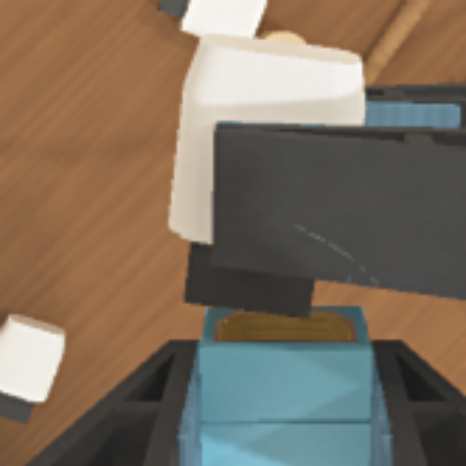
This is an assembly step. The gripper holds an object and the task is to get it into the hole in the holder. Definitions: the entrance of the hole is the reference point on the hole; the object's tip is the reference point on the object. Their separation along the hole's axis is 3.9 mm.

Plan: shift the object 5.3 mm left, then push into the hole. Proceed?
No. That move goes the wrong way. Swing the object's back end 8 deg left, pivoting on its tip. Move the object 5.3 mm right. Then slide it straight in.
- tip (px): (247,299)
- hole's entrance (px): (285,325)
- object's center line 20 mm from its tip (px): (265,163)
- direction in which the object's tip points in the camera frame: [-0.13, 0.96, 0.25]
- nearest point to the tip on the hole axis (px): (285,299)
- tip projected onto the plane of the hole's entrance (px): (248,325)
